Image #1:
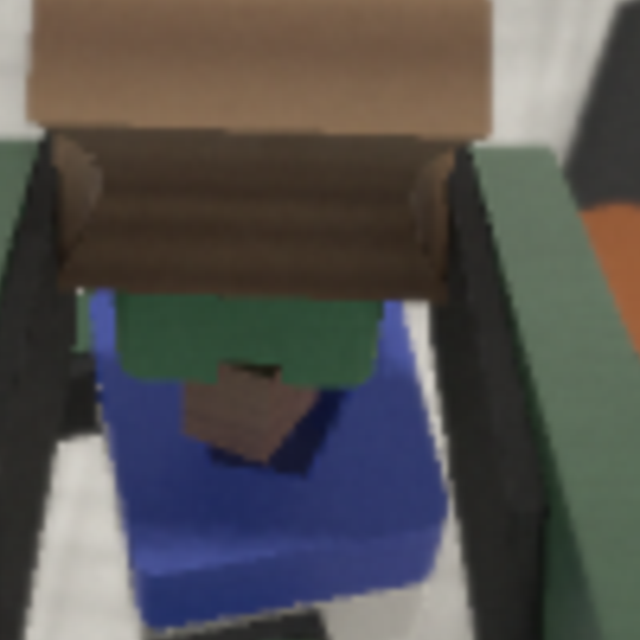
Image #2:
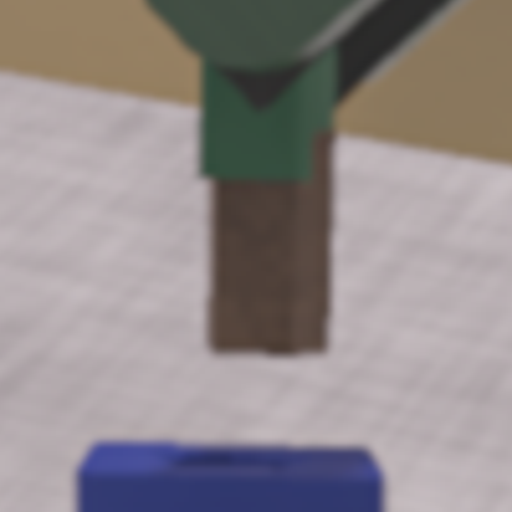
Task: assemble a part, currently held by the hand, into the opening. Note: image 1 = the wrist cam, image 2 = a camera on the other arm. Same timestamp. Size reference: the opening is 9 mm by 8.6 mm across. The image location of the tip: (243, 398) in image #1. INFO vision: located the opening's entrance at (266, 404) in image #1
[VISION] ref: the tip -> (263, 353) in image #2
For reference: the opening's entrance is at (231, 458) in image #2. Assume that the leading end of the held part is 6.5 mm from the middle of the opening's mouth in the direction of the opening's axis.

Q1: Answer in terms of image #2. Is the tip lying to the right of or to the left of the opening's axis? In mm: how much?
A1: right, 2 mm
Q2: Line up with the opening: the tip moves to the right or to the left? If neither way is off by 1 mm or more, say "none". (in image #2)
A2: left
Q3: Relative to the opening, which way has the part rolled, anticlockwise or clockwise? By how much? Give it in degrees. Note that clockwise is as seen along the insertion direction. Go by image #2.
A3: clockwise, 12°
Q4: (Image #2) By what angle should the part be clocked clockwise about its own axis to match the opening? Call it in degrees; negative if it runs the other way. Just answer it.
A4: -12
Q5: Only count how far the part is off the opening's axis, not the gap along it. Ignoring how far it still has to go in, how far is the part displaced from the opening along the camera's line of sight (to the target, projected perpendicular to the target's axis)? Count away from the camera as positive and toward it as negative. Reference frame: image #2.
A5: -2 mm
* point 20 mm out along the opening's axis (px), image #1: (275, 269)
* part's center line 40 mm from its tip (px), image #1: (258, 69)
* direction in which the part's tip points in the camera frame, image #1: [0.01, 0.48, 0.87]
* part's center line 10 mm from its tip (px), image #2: (267, 183)
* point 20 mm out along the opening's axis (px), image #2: (238, 123)
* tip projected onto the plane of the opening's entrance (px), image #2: (260, 462)
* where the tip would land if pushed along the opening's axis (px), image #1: (241, 438)
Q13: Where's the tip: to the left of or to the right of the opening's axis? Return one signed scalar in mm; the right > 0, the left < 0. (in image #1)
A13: -1
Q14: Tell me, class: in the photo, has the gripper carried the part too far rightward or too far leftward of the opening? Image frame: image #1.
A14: It has carried it too far leftward.
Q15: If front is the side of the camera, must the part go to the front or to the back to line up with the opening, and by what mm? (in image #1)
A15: To the back, 2 mm.
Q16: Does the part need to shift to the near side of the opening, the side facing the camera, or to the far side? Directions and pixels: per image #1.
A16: far
